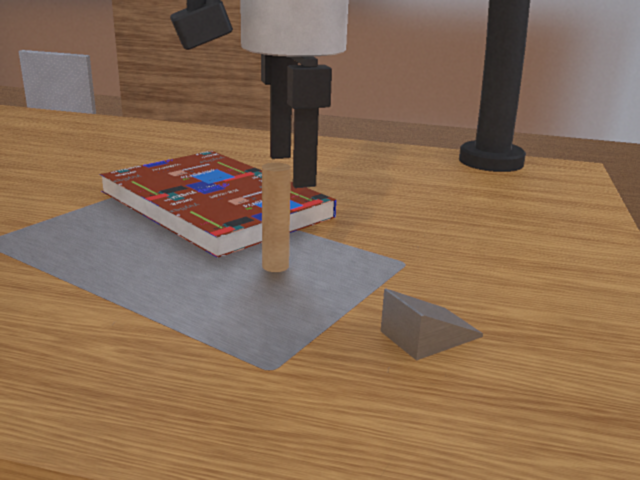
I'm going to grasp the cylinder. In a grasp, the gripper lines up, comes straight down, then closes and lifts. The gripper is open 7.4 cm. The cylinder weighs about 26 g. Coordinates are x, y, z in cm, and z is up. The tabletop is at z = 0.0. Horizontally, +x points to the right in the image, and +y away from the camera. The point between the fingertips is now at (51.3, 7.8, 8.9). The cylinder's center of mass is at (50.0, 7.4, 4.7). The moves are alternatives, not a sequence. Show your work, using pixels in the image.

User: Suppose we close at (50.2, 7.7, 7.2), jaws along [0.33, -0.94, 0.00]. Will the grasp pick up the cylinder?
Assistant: Open fingertips: (267, 176) and (291, 204)
Their height above the table: 7.2 cm
Way in: clear.
The fingers overlap it by 2.2 cm from their tips.
They only catch its edge, so the first finger pushes it aside.
Answer: No.

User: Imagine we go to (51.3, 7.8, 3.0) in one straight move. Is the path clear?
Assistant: Path of the gripper's tip: (291, 171) to (290, 234)
Height above the table: 8.9 cm to 3.0 cm
Nothing is in the way.
Answer: Yes

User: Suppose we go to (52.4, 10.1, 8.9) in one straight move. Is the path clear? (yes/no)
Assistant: Path of the gripper's tip: (291, 171) to (305, 163)
Height above the table: 8.9 cm to 8.9 cm
Nothing is in the way.
Answer: yes

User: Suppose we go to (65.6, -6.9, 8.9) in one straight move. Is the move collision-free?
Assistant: Path of the gripper's tip: (291, 171) to (502, 250)
Height above the table: 8.9 cm to 8.9 cm
Nothing is in the way.
Answer: Yes

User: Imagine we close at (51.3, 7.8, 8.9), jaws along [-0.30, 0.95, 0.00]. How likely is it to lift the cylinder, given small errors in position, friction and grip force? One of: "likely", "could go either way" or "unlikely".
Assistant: Open fingertips: (281, 159) and (303, 186)
Their height above the table: 8.9 cm
Way in: clear.
The fingers overlap it by 0.5 cm from their tips.
Width at the pads: 2.4 cm
Once gripped, the pads press on it about 5° from head-on.
Weight: about 26 g
Center of mass: (275, 218), 0.9 cm horizontally from the middle of where it's gripped
The pads can hold that.
Answer: likely
